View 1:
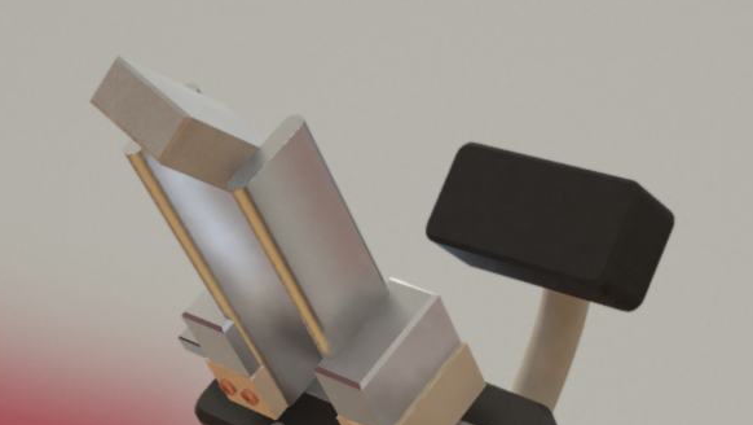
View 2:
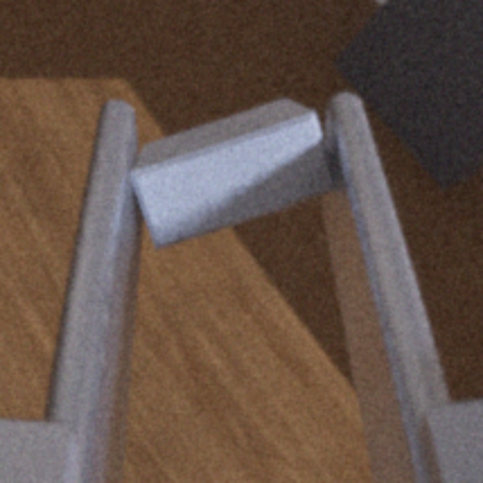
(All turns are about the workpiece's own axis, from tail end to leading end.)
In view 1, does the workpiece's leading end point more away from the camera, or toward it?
toward
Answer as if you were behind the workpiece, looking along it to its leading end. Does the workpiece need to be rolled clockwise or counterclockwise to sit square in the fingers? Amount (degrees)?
clockwise, 16.6°
